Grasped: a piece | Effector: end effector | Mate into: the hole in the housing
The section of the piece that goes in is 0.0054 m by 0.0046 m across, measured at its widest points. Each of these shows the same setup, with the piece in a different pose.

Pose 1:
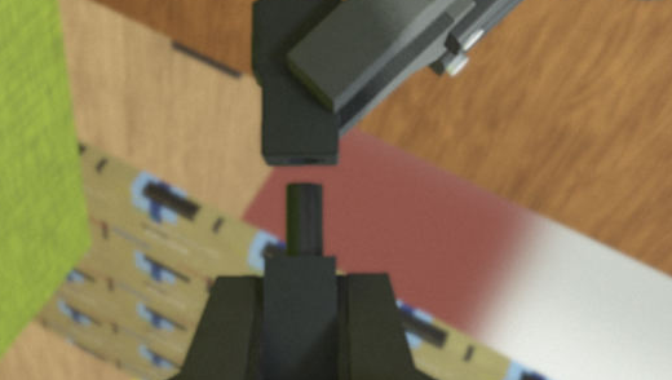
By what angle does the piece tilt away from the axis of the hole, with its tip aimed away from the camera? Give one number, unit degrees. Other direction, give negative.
0
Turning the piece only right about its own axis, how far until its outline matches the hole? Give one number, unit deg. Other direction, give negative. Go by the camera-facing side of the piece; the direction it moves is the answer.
0
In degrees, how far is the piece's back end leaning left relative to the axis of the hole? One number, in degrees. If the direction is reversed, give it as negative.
0
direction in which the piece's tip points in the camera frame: [-0.02, -0.97, 0.25]
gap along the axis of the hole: 0.3 cm

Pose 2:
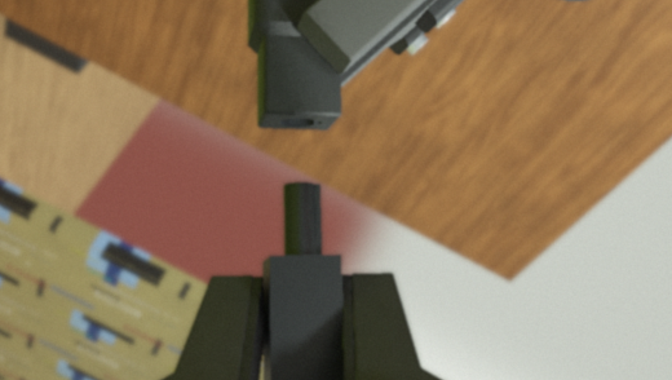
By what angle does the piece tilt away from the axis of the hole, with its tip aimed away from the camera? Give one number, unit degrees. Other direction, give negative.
1
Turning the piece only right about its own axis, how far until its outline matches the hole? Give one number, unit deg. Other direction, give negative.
1
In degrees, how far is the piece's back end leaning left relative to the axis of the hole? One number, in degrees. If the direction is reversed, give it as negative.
-1
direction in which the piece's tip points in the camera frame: [-0.03, -0.96, 0.27]
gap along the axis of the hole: 0.9 cm

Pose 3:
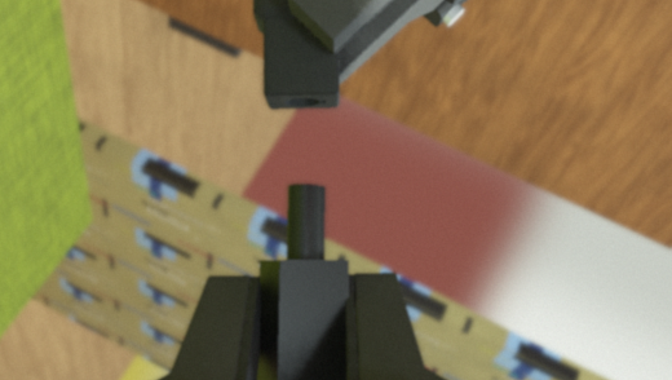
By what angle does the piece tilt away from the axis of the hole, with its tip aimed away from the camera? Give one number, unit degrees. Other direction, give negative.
-1
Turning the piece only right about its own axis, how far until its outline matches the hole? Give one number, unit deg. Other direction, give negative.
-21
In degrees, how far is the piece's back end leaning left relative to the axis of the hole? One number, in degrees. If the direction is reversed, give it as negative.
2
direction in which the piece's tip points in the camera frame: [0.00, -0.98, 0.20]
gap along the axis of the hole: 1.3 cm

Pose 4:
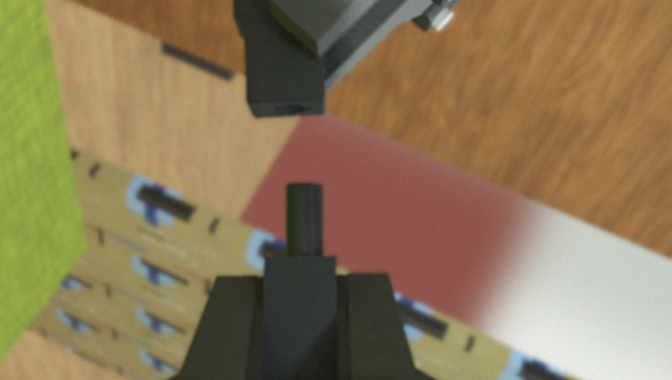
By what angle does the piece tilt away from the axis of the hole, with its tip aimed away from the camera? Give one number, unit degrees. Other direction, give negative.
0
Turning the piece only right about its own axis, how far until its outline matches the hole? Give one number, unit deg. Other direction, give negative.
0
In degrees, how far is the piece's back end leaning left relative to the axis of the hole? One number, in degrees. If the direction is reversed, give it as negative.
2
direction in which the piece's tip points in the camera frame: [-0.02, -0.97, 0.25]
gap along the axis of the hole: 1.0 cm

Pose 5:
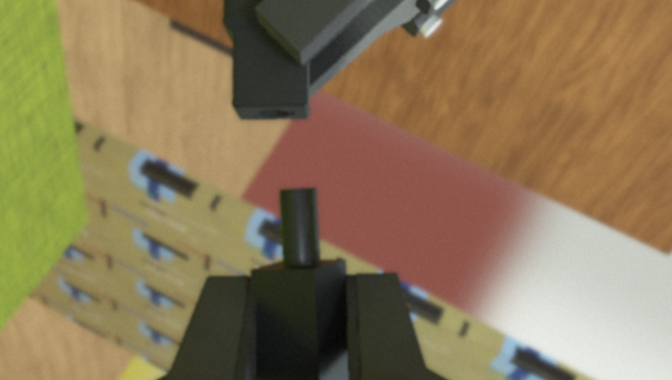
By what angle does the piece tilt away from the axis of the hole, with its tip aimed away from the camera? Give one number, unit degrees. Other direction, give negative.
-9
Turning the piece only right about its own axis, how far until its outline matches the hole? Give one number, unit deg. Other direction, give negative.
26
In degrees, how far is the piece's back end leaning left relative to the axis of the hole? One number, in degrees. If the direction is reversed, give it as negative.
-3
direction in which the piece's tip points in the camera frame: [-0.06, -1.00, 0.08]
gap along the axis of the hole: 1.2 cm

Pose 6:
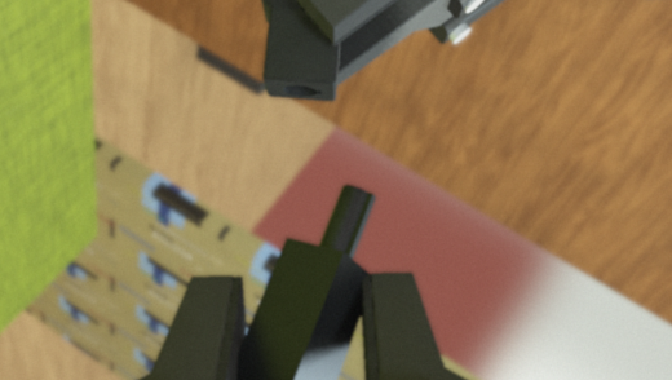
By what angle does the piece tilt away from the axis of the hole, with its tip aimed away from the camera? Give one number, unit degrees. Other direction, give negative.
6
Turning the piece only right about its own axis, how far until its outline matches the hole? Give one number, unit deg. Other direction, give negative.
30
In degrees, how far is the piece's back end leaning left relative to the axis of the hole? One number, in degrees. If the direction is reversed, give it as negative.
17
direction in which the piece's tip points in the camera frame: [0.36, -0.85, 0.37]
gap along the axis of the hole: 1.5 cm

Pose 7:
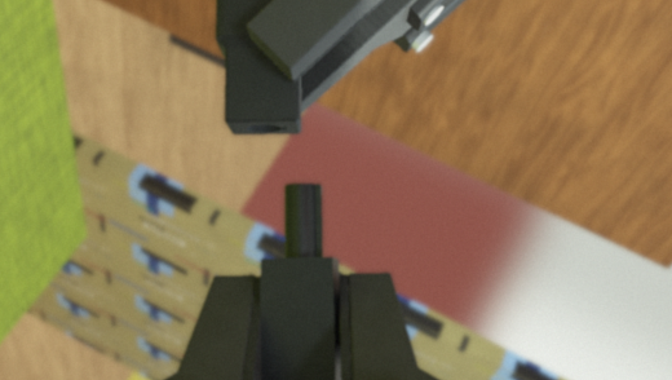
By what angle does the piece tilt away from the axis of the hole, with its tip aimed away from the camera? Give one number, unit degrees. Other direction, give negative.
-1
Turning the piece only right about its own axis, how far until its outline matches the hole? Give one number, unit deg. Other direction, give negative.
5
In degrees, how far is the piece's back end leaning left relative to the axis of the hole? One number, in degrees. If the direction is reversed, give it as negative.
0
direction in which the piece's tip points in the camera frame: [-0.03, -0.97, 0.23]
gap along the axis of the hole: 0.9 cm

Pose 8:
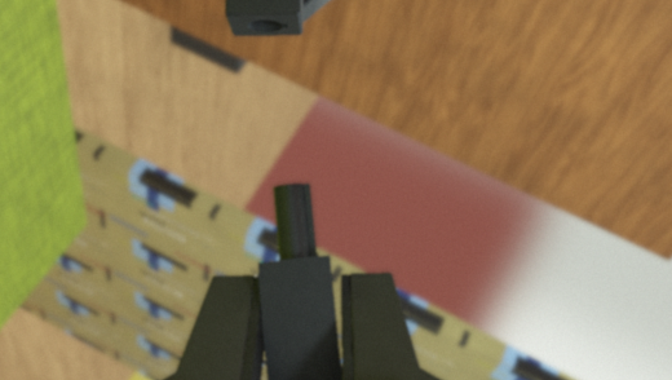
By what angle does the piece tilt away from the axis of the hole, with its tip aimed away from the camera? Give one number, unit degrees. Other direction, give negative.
-2
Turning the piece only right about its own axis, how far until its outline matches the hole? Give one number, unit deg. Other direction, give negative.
0
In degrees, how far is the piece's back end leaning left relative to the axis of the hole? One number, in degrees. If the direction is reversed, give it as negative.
-5
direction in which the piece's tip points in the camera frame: [-0.11, -0.97, 0.22]
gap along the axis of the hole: 2.4 cm
